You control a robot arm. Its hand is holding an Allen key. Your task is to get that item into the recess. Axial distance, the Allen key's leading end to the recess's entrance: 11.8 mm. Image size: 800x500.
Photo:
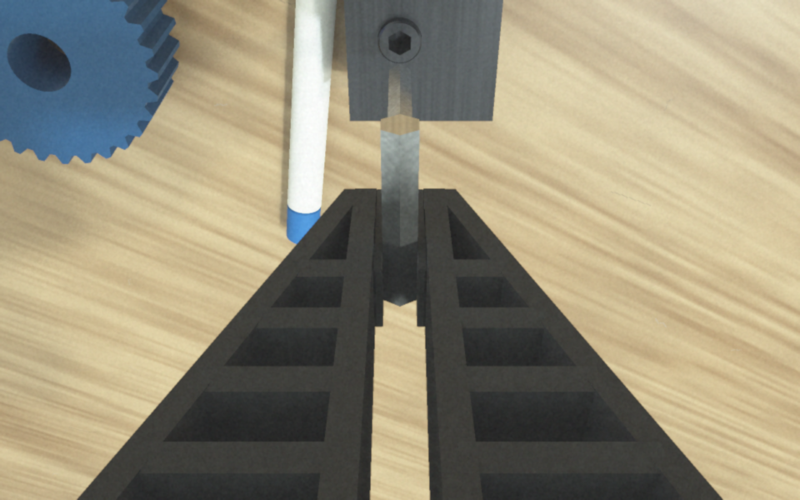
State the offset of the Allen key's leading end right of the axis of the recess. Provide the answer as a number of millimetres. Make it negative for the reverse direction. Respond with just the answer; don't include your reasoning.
0.0
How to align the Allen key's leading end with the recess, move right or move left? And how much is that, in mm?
0.0 mm
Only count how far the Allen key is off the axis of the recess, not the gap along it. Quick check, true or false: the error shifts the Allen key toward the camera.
False
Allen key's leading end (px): (400, 74)
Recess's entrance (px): (399, 43)
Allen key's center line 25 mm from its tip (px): (400, 131)
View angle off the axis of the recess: 21 deg
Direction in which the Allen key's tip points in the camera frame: [0.00, -0.61, 0.79]
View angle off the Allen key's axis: 24 deg
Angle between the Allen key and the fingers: 2 deg
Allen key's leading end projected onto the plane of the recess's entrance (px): (400, 53)
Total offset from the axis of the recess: 2.3 mm
